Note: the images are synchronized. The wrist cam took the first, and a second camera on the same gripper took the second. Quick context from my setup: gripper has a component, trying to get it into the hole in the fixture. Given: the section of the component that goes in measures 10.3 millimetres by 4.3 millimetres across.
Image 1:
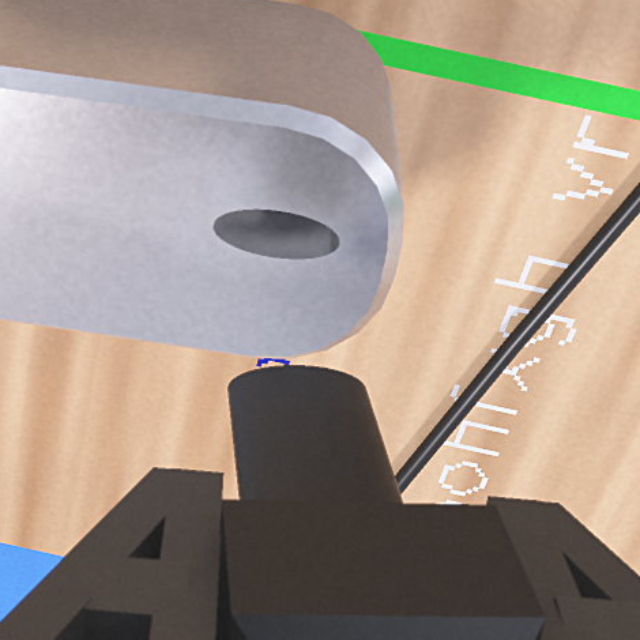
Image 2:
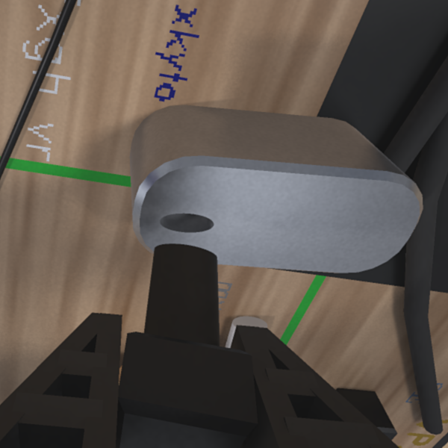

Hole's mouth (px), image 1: [276, 234]
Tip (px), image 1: [296, 386]
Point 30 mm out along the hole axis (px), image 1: [246, 522]
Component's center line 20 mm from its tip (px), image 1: [342, 602]
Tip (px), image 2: [185, 251]
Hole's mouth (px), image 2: [186, 223]
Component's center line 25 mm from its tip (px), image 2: [178, 412]
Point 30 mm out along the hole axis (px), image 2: [217, 361]
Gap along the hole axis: 13 mm
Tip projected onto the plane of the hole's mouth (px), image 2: [176, 204]
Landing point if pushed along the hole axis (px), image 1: [302, 280]
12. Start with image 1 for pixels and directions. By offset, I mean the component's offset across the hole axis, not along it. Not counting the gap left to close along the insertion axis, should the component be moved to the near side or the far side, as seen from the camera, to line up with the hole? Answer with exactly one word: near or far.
near
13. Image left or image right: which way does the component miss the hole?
Image right
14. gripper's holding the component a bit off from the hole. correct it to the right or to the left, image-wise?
to the left
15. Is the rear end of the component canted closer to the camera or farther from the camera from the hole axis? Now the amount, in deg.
Closer, 6.9 deg
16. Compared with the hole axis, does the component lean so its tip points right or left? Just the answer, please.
Left
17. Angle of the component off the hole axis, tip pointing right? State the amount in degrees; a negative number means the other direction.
-9.0
